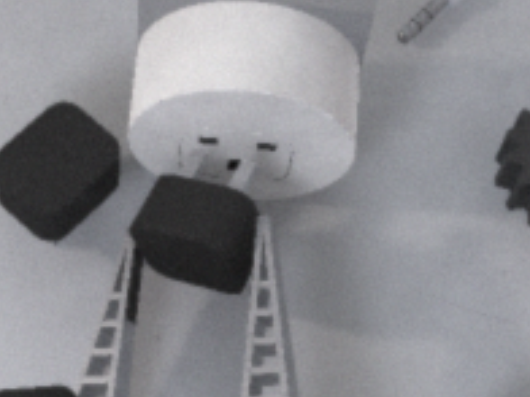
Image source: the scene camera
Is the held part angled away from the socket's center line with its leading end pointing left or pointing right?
right
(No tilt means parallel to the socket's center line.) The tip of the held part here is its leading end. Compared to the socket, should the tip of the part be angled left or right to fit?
Left.
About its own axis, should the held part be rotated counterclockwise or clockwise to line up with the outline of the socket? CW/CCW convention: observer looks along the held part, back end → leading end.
clockwise
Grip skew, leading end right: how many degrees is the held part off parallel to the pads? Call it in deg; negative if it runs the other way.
19
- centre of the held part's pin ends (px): [234, 173]
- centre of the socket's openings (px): [235, 155]
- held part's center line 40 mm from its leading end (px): [187, 257]
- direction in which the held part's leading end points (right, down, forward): [0.43, -0.77, 0.47]
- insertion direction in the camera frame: [0.07, -0.87, 0.49]
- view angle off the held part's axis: 63°
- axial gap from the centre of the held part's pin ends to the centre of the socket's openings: 6.4 mm
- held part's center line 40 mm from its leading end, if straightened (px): [226, 268]
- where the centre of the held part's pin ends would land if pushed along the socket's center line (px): [235, 158]
